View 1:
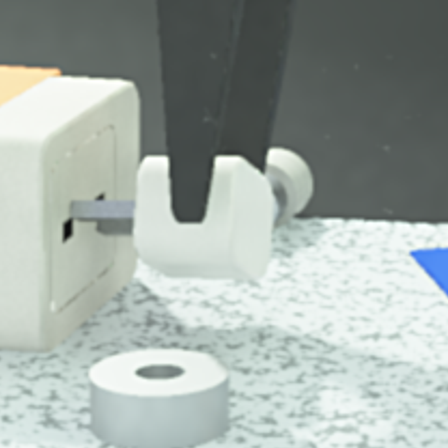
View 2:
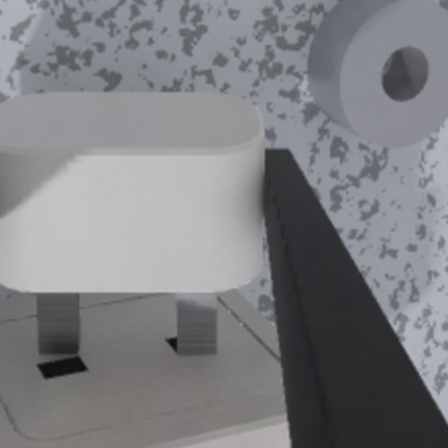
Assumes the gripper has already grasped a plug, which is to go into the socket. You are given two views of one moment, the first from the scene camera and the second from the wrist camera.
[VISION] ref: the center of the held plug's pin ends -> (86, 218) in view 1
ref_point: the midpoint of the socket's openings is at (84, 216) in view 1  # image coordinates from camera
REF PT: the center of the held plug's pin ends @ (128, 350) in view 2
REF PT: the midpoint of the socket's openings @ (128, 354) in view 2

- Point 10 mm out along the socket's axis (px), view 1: (125, 219)
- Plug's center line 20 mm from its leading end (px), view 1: (170, 219)
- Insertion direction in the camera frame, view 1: [-0.99, -0.06, 0.14]
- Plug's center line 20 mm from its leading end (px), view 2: (126, 236)
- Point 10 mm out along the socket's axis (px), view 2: (129, 296)
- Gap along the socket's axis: 0.7 mm
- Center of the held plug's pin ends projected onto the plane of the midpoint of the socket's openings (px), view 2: (128, 353)
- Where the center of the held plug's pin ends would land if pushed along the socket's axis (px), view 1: (83, 217)
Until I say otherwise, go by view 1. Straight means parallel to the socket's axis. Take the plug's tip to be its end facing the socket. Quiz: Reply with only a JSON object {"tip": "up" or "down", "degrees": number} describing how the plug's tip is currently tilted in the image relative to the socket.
{"tip": "down", "degrees": 3}
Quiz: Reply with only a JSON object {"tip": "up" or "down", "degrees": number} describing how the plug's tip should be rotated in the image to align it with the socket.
{"tip": "up", "degrees": 3}
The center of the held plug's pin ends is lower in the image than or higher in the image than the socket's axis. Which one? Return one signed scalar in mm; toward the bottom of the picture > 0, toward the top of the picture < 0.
0.2
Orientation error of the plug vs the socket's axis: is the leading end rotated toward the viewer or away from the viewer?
Toward
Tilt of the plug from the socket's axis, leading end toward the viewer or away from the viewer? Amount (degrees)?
Toward, 2°
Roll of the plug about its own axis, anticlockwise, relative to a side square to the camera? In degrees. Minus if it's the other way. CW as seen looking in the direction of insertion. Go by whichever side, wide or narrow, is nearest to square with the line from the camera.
-9
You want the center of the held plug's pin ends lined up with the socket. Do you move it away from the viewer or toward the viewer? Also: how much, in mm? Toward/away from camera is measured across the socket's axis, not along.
0.0 mm
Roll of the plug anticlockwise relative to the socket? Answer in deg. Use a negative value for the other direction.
-24
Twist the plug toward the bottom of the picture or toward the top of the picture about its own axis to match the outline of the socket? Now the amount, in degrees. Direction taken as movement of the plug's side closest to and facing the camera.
Down, 24°
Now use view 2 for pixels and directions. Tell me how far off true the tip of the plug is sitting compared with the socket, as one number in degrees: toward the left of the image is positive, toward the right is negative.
-2°
